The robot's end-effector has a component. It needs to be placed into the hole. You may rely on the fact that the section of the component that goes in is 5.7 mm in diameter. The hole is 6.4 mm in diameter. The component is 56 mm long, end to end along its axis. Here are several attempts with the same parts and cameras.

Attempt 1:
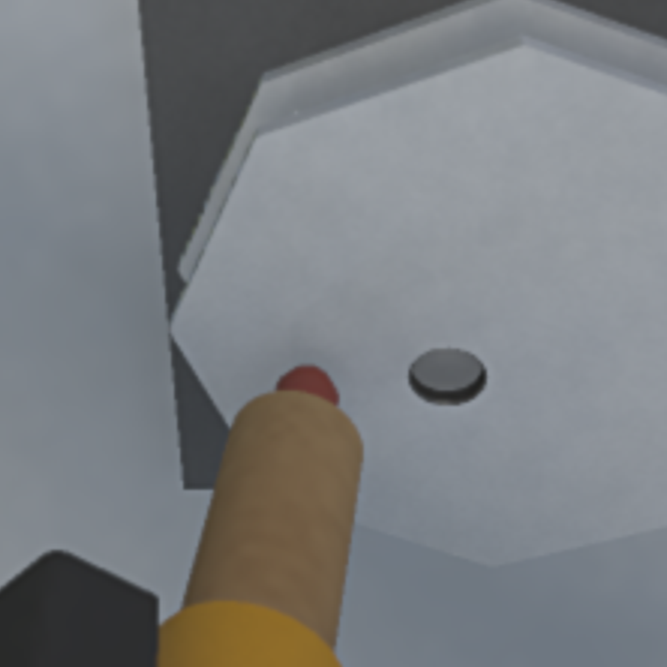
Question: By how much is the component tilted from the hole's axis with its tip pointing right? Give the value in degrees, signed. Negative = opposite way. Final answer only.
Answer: 6.3
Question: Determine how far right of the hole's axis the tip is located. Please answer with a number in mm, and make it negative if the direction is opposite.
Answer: -12.3
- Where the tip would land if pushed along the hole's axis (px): (309, 372)

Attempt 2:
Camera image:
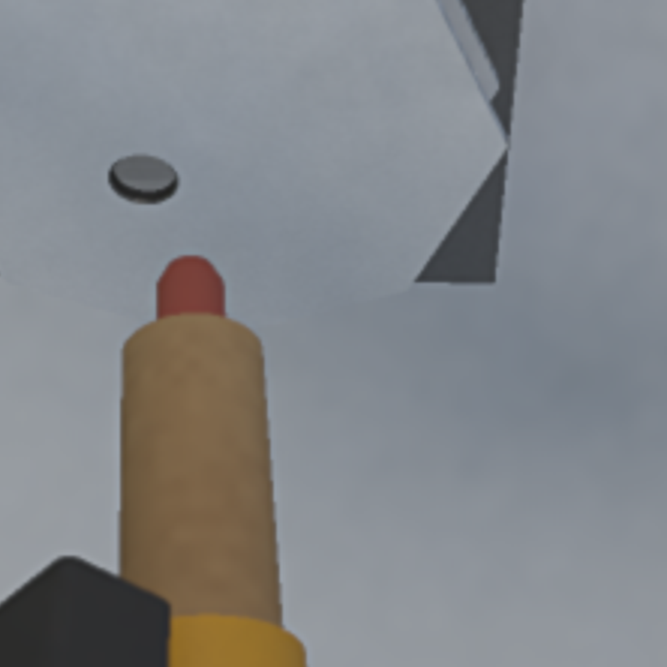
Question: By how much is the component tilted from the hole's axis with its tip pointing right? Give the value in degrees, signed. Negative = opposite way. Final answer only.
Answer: -6.5
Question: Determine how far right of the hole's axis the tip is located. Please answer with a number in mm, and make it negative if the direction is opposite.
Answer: 5.2
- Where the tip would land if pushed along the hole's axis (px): (204, 127)

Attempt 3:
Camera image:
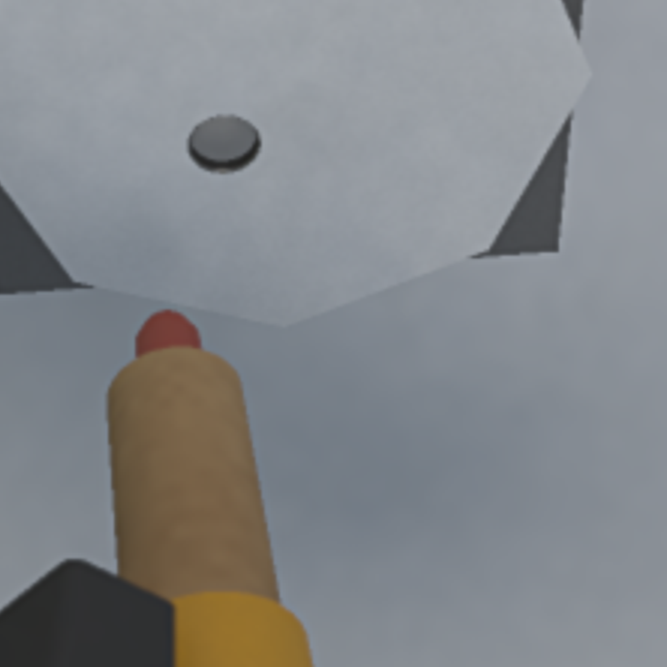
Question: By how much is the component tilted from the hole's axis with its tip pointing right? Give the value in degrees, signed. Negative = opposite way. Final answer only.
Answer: -3.8
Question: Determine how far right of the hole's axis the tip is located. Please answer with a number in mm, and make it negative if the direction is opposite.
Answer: -6.3
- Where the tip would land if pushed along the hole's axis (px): (162, 206)

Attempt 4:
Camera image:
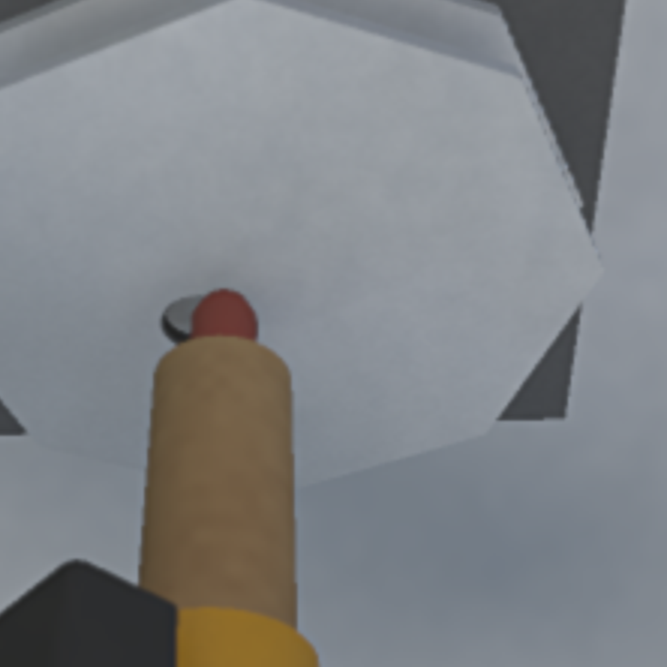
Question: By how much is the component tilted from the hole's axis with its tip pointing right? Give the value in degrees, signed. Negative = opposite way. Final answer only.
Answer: 1.8
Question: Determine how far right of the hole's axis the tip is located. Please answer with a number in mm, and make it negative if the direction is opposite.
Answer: 2.1
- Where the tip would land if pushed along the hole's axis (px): (224, 302)
